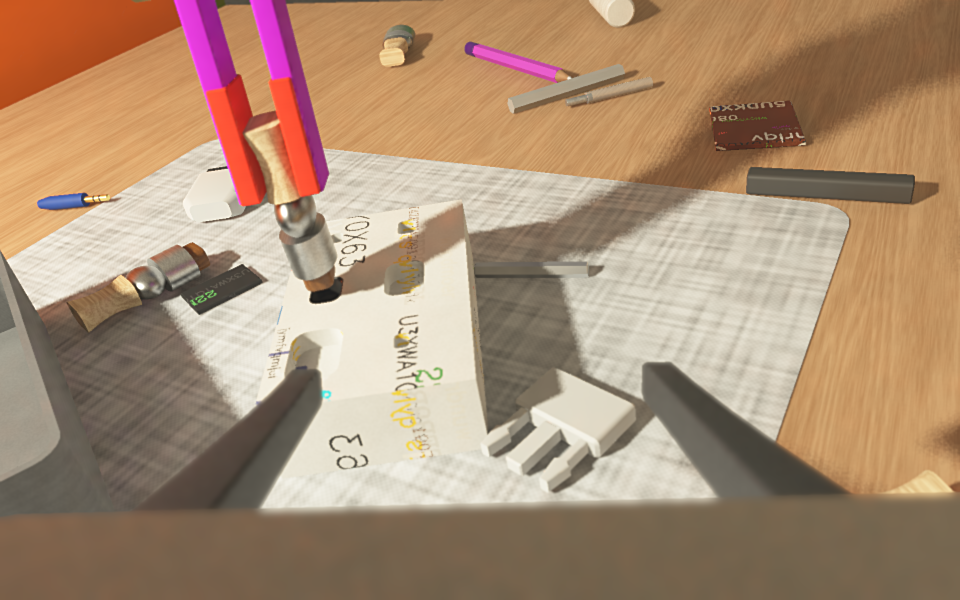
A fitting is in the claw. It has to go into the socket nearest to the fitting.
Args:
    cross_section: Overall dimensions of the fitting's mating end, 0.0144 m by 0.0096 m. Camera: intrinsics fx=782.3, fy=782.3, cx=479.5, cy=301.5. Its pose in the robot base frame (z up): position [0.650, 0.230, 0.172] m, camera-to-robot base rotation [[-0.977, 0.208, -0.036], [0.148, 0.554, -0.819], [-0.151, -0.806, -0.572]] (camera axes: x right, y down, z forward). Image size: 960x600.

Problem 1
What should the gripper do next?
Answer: Tilt the fitting's top 2° right and 3° toward the camera, pivoting on its bottom. Move the fitting 1 mm right and 2 mm away from the camera. Then slide it straight in.

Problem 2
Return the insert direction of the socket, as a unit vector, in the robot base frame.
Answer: [0.00, 0.00, -1.00]

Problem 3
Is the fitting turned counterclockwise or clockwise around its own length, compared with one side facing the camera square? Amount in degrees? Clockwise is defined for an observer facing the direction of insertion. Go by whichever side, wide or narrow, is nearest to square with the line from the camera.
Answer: Clockwise, 16°

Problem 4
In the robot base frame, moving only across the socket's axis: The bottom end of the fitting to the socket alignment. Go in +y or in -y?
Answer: -y

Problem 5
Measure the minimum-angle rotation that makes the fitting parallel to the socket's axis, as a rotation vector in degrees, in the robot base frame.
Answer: [-2, -3, 0]
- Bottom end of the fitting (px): (321, 279)
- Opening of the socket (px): (326, 289)
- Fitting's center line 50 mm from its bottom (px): (270, 143)
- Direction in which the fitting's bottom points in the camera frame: [0.20, 0.82, 0.54]
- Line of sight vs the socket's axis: 59°
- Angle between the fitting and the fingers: 5°
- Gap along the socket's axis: 6 mm
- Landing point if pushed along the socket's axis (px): (326, 293)
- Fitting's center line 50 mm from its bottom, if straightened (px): (277, 144)
